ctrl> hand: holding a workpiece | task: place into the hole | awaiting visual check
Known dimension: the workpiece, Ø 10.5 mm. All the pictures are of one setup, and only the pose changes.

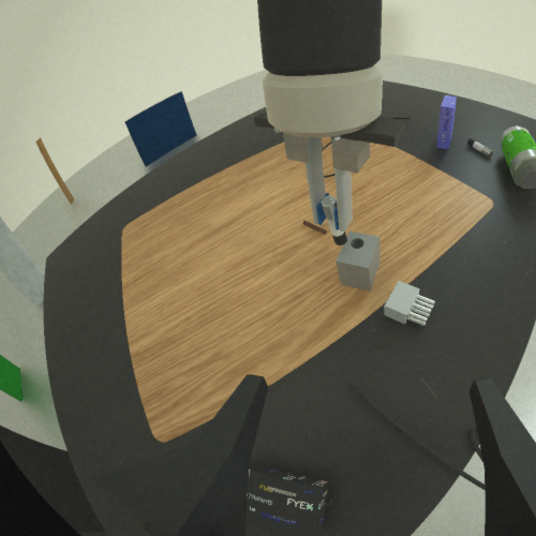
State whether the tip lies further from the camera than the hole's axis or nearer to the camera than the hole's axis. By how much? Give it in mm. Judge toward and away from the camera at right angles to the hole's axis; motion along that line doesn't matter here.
Further, 2.6 mm

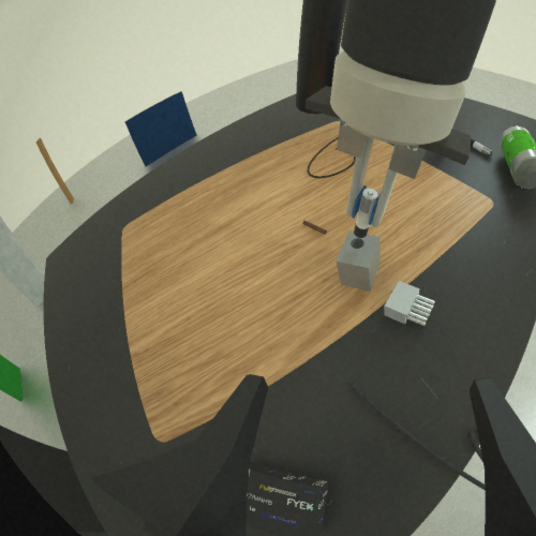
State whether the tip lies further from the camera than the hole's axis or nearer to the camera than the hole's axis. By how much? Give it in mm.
Further, 2.2 mm

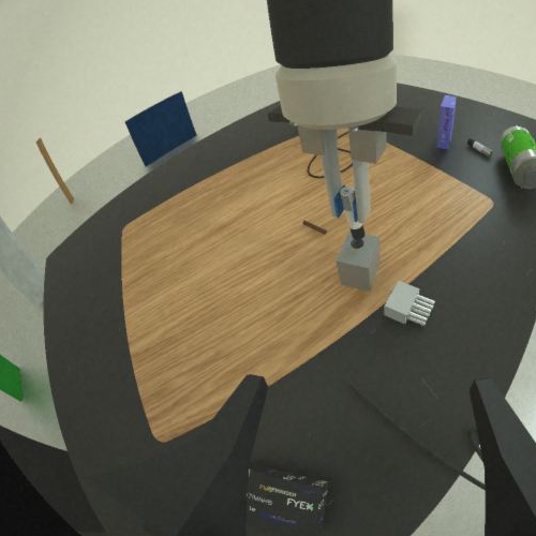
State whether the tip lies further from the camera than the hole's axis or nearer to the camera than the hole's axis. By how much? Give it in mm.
Further, 2.4 mm

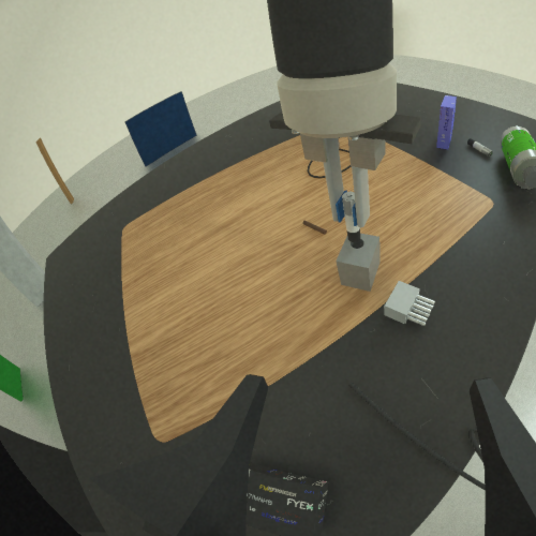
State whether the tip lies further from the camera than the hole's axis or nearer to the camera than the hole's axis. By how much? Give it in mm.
Further, 4.7 mm

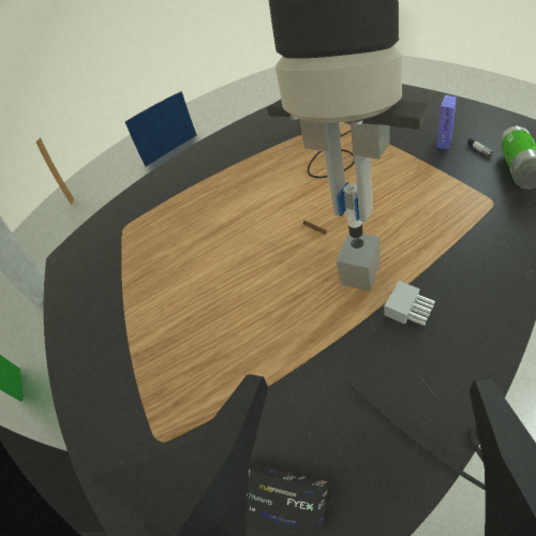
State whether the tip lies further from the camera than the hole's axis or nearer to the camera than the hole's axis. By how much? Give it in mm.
0.0 mm

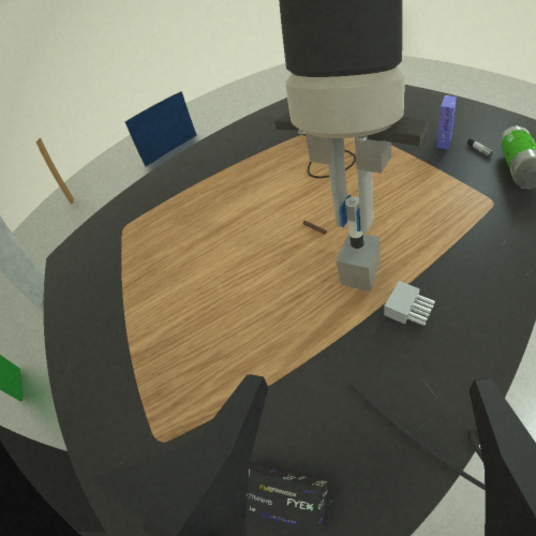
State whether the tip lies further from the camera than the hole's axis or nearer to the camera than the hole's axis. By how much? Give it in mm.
0.0 mm

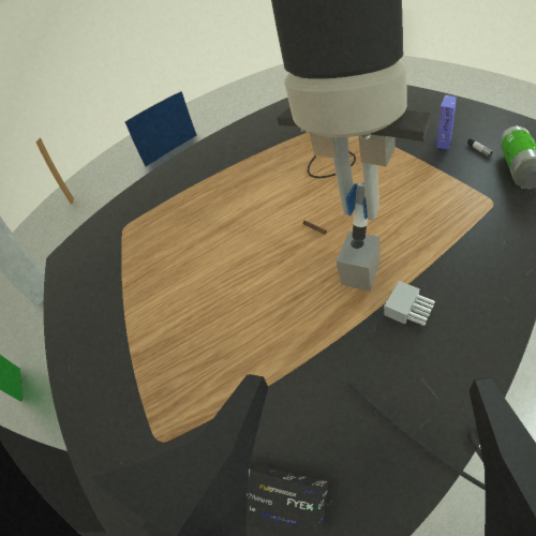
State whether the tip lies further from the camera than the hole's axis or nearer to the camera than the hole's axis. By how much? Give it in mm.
Further, 1.2 mm

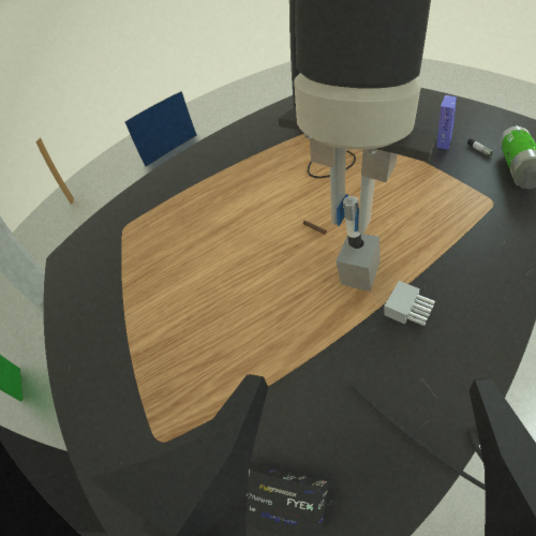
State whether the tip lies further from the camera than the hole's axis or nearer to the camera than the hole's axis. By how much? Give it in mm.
Further, 1.0 mm
